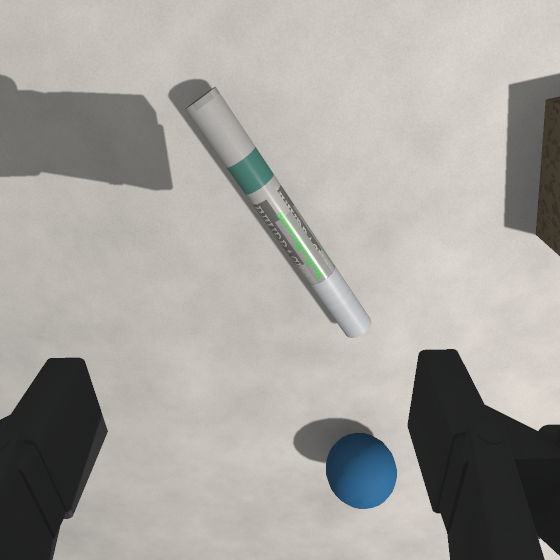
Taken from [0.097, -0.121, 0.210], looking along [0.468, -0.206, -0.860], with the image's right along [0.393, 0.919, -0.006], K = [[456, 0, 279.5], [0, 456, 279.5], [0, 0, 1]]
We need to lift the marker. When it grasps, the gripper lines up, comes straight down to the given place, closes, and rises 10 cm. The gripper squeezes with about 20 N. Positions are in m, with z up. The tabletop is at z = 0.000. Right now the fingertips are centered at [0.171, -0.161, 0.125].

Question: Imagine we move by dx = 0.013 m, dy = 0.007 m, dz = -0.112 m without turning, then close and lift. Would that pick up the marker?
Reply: No.

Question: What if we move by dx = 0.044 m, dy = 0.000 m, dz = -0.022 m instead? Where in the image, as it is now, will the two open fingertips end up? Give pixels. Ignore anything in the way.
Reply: [194, 434] and [429, 430]

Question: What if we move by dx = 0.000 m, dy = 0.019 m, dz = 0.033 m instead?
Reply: [121, 496] and [558, 490]

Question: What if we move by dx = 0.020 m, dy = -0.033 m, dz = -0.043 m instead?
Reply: [95, 372] and [309, 368]

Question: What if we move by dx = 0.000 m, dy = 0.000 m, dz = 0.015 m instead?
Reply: [74, 445] and [428, 439]
